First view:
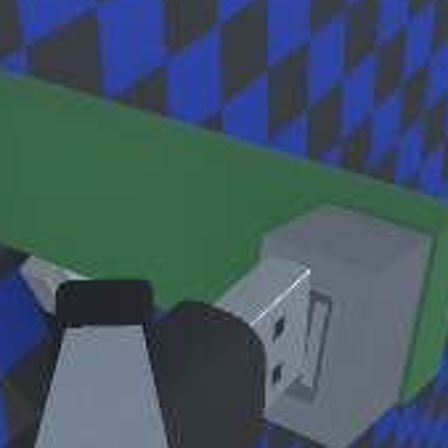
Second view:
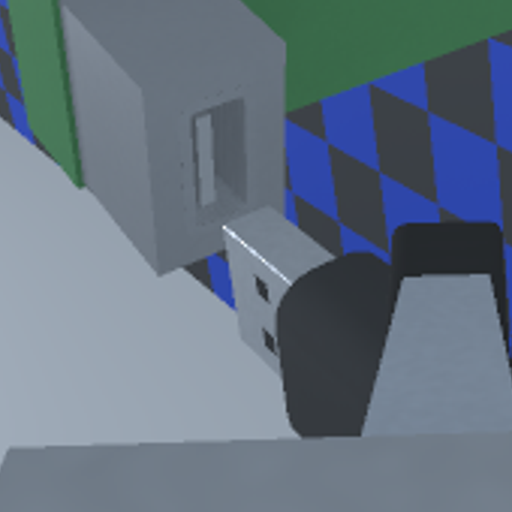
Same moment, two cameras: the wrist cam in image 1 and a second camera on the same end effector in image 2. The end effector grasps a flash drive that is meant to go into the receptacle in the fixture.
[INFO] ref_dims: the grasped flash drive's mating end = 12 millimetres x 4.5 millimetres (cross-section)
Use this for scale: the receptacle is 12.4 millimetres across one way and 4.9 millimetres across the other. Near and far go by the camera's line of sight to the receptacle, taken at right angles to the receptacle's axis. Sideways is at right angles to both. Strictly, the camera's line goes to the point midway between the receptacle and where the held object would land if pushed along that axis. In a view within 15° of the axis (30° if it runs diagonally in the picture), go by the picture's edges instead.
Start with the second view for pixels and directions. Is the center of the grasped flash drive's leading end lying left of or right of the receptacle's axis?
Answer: left

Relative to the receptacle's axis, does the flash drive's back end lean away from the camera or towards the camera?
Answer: towards

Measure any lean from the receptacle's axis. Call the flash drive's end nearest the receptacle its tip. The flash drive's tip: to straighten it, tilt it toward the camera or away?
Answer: Toward, by 10°.

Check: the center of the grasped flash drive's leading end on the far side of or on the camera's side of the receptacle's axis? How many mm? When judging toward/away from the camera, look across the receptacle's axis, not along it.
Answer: 5.2 mm to the far side
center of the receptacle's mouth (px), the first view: [302, 344]
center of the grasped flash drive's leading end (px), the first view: [287, 313]
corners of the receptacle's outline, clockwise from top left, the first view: [290, 282], [333, 297], [314, 405], [273, 388]
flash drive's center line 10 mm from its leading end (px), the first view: [231, 366]
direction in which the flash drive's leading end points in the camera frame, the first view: [0.60, -0.43, 0.68]
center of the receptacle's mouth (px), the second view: [220, 163]
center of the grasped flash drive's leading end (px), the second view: [254, 272]
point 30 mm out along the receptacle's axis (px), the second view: [434, 396]
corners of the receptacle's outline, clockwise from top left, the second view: [190, 114], [244, 95], [247, 207], [197, 227]
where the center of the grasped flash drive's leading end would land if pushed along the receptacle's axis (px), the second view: [211, 223]
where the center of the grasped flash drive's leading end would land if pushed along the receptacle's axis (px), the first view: [321, 291]

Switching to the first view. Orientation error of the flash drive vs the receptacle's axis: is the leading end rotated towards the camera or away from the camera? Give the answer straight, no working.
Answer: towards

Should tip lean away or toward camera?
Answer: away

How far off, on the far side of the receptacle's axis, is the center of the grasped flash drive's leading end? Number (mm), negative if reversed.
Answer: -5.6

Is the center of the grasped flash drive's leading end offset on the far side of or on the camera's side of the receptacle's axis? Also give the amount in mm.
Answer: 5.6 mm to the camera's side
